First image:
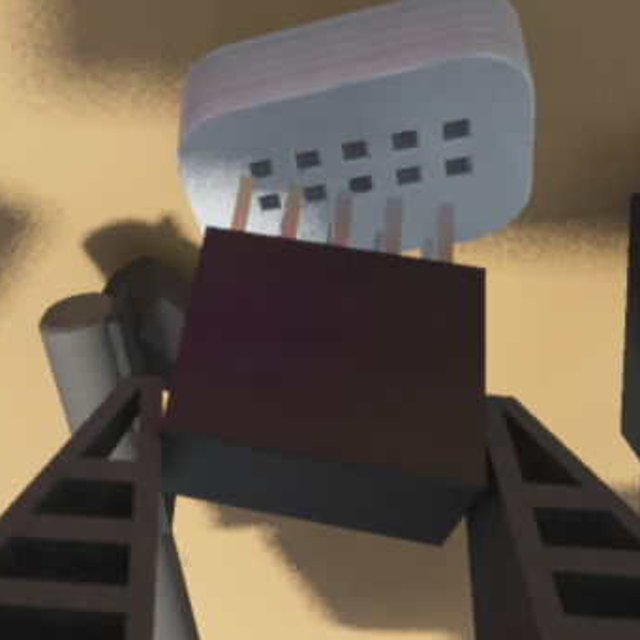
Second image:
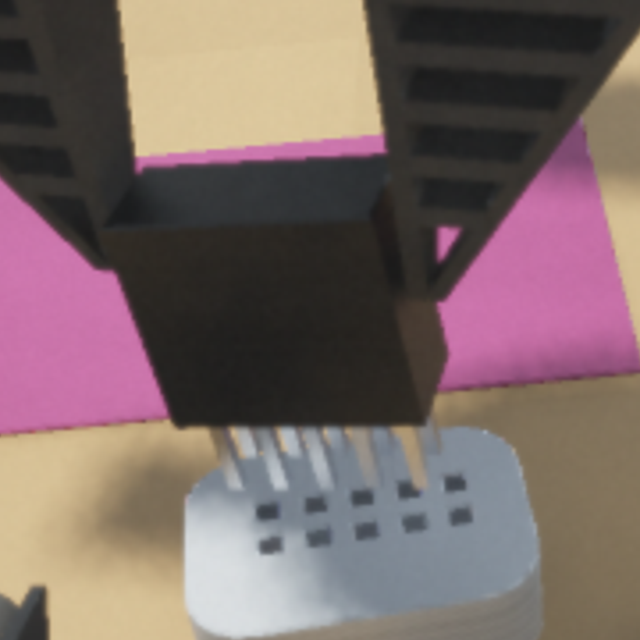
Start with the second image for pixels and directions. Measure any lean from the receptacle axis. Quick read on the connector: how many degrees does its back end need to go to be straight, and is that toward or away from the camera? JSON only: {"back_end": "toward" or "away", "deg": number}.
{"back_end": "toward", "deg": 3}
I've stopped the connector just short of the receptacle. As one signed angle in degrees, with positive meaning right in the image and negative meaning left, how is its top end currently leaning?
-6°
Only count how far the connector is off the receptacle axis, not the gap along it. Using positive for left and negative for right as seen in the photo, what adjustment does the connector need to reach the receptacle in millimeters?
-2.1 mm
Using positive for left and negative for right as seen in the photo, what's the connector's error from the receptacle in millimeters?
+2.1 mm
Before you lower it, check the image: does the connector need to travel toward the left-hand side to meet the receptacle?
No
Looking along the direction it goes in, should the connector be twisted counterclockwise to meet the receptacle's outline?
Yes.
